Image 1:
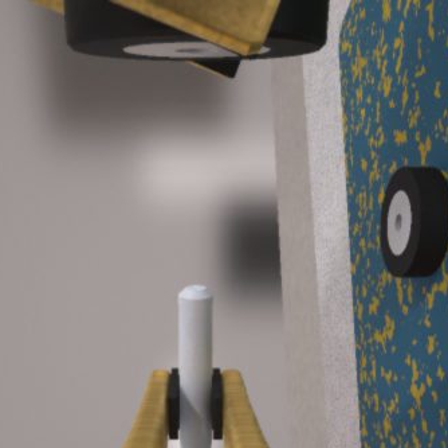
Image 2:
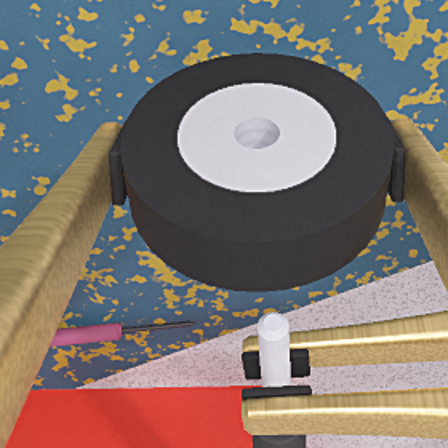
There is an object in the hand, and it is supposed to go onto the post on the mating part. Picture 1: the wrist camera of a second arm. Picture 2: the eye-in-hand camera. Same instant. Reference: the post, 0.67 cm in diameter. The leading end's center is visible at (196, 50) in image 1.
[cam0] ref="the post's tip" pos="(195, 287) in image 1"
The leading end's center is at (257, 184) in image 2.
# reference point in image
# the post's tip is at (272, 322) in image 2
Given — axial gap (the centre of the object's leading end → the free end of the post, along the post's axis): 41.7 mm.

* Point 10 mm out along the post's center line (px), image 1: (195, 236)
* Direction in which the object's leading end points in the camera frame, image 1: [0.00, 0.94, 0.34]
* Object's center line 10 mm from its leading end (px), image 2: (257, 142)
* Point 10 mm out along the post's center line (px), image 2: (271, 294)
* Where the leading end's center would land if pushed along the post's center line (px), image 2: (266, 322)
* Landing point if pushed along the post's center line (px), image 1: (196, 286)
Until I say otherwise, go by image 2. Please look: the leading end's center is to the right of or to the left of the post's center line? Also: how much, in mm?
1.3 mm left
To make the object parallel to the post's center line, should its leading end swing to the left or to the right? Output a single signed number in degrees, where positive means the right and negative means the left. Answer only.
2
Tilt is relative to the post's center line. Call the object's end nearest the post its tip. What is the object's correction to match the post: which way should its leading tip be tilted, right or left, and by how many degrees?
Right, 2 degrees
